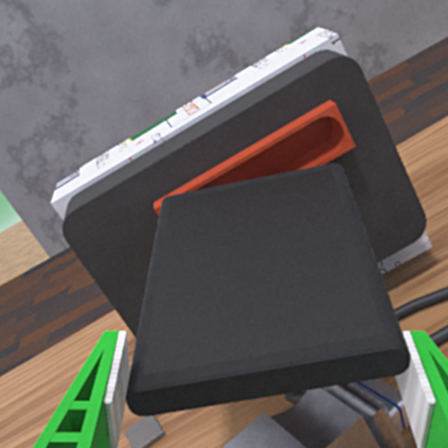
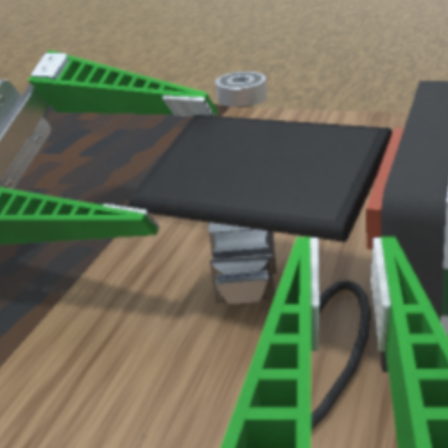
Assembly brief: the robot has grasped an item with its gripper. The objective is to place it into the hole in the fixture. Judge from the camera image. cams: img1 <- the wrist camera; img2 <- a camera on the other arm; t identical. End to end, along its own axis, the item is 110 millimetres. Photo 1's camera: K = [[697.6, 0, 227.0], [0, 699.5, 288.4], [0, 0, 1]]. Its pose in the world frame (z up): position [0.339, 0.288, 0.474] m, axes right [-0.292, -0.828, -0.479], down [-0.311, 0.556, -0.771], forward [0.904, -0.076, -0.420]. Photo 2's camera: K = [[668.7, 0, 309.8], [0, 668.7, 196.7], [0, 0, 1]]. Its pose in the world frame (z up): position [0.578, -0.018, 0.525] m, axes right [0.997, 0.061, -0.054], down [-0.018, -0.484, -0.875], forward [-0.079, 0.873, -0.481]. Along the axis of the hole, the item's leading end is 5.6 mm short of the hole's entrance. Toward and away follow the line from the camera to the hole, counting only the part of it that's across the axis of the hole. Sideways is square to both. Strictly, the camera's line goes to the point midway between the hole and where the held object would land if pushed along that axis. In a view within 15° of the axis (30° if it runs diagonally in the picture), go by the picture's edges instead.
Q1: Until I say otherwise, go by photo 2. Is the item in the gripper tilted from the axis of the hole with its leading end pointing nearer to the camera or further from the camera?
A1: nearer
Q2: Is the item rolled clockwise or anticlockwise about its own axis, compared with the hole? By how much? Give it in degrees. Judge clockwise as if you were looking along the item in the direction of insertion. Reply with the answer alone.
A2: clockwise, 16°
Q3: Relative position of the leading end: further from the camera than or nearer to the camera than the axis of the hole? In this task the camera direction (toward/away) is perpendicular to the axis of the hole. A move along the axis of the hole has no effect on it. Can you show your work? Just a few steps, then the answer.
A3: Photo 2: leading end at (370, 181), hole at (381, 182)
Photo 1: leading end at (251, 190), hole at (255, 177)
Let g be the gap along the axis, d the offset away from photo 2's camera, and s the offset downward in photo 2
s ≈ 0.0 mm
In photo 2 it looks 5.0 mm out along the axis: 0.99 g - 0.14 d = 5.0
In photo 1 it looks -3.5 mm across the axis (right is positive): -0.91 d + 0.42 s = -3.5
Solving: g = 5.6 mm, d = 3.8 mm
Answer: further
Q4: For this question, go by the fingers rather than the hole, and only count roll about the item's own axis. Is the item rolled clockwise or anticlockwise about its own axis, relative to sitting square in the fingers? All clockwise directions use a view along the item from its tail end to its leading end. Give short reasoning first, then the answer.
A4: Across its leading end, its midline runs from (368, 174) to (371, 188)
Square in the fingers, that would run from (368, 176) to (372, 186)
So it's rolled about 12° anticlockwise
Answer: anticlockwise
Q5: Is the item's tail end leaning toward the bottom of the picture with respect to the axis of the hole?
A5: no
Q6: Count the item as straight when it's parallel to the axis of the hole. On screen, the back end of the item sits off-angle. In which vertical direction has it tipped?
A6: Up
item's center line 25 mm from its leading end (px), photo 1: (254, 221)
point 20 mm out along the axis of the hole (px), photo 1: (264, 193)
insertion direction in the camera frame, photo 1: [-0.13, -0.41, 0.90]
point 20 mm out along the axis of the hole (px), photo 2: (336, 179)
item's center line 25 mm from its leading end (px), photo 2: (318, 176)
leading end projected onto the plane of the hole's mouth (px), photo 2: (383, 182)
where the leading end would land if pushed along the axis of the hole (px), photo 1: (249, 186)
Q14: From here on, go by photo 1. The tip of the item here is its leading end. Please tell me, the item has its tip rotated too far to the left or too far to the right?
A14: Too far to the right.
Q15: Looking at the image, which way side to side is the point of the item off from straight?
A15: Right
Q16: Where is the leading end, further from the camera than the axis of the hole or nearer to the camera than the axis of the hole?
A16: further
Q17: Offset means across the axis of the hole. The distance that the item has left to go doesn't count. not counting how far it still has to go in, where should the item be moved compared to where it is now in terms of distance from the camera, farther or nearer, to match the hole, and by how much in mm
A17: nearer, 1.7 mm
